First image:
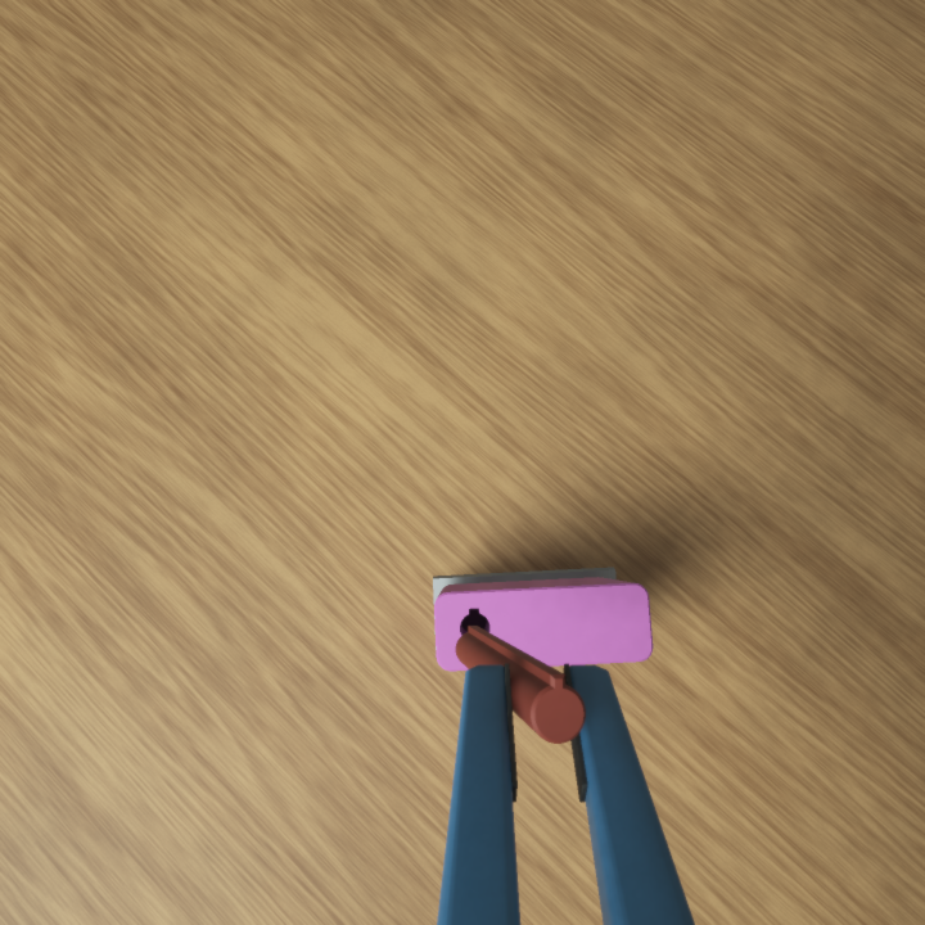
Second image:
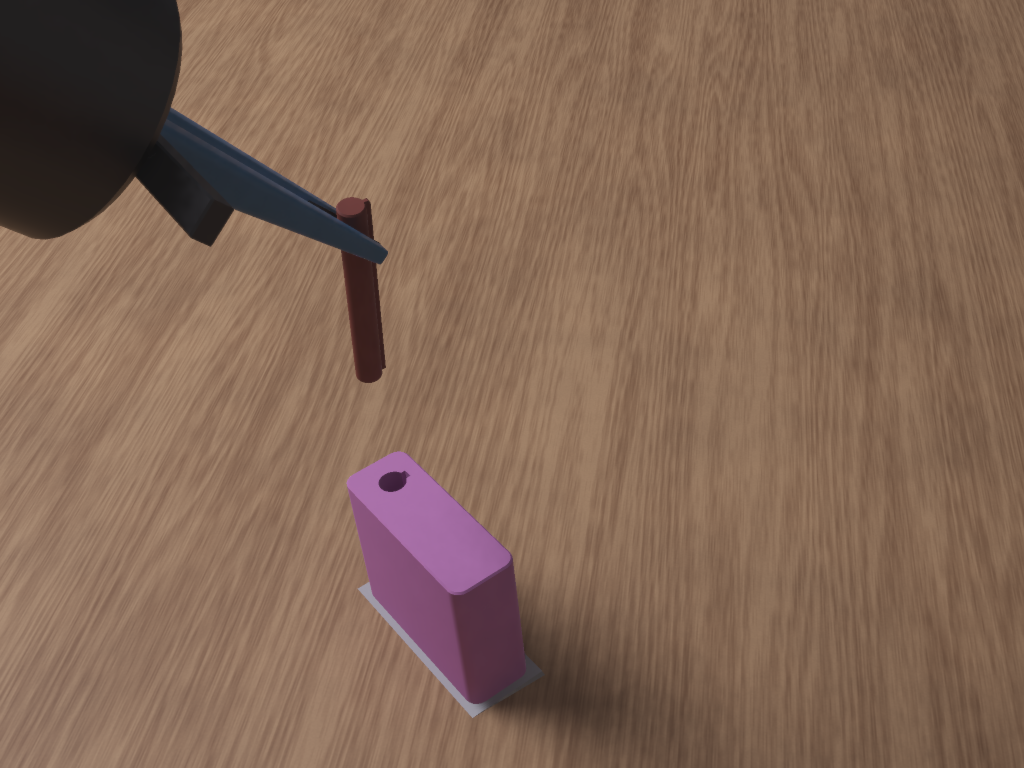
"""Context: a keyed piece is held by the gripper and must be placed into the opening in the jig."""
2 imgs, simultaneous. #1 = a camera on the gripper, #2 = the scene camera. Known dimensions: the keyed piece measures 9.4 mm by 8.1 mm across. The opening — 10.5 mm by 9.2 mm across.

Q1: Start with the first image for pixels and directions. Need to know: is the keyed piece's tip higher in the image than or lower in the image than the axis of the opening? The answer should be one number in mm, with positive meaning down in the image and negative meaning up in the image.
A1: 0

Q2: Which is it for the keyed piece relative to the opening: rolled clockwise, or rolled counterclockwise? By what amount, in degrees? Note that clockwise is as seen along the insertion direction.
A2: Clockwise, 3°

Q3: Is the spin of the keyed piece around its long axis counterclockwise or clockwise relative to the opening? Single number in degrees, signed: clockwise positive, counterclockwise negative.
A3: 3

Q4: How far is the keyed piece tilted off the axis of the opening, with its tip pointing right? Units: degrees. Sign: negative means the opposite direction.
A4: -10

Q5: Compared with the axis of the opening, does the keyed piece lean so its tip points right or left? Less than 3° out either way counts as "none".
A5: Left
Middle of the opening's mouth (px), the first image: (475, 628)
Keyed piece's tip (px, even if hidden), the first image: (472, 648)
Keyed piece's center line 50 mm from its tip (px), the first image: (526, 689)
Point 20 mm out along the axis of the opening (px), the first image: (476, 636)
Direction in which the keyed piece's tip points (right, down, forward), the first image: [-0.17, 0.13, 0.98]
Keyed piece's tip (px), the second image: (369, 374)
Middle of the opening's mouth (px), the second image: (392, 481)
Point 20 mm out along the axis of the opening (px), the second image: (383, 437)
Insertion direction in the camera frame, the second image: [0.08, 0.75, 0.66]
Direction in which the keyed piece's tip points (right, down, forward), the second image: [-0.01, 0.65, 0.76]
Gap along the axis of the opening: 45 mm
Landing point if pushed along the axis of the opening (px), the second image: (390, 478)
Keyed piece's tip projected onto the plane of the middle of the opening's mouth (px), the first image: (469, 628)
